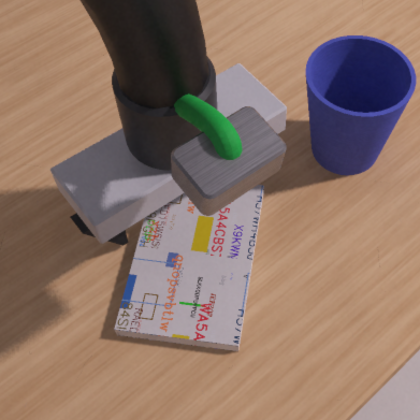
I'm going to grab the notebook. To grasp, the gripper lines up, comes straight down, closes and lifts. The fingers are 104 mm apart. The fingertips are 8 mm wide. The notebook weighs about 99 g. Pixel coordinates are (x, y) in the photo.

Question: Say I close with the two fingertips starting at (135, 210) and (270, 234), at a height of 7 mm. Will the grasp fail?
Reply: No
